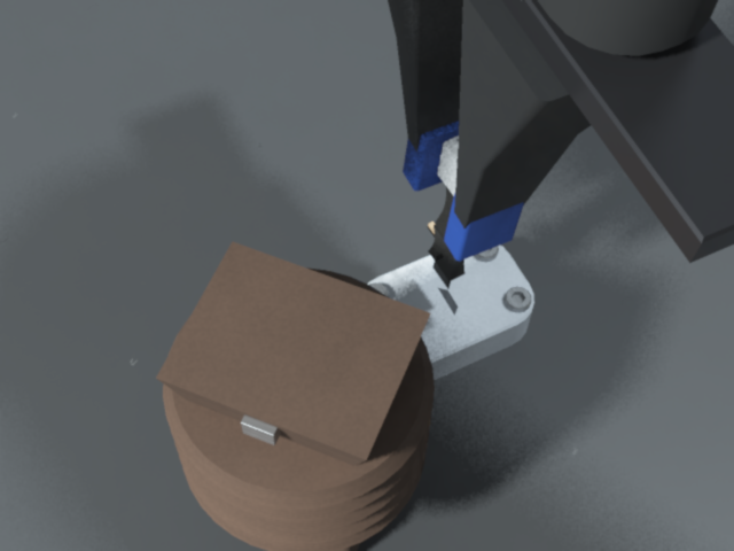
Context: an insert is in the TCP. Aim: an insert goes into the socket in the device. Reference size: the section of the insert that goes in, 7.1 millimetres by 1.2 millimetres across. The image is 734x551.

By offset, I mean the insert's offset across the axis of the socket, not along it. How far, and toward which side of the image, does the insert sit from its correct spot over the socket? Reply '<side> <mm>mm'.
left 2.4mm
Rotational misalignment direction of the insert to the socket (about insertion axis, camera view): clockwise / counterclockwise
counterclockwise
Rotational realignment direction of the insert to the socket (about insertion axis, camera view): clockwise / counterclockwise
clockwise
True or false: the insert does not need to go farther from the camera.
False
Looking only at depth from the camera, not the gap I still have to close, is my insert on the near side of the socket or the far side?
It's on the near side.
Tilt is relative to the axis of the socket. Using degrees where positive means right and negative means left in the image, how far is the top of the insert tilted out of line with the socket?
3°
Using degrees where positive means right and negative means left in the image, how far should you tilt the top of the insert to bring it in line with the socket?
-3°
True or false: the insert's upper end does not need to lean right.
true
